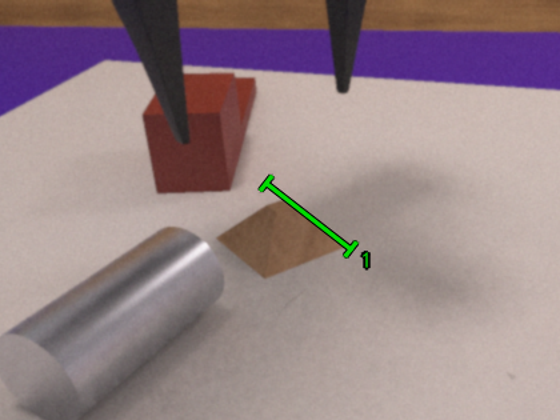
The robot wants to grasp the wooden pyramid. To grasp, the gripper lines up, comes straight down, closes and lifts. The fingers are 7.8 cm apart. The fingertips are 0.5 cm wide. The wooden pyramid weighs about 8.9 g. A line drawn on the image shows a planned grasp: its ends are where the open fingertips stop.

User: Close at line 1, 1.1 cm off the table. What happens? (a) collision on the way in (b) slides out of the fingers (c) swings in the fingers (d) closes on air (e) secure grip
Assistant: b
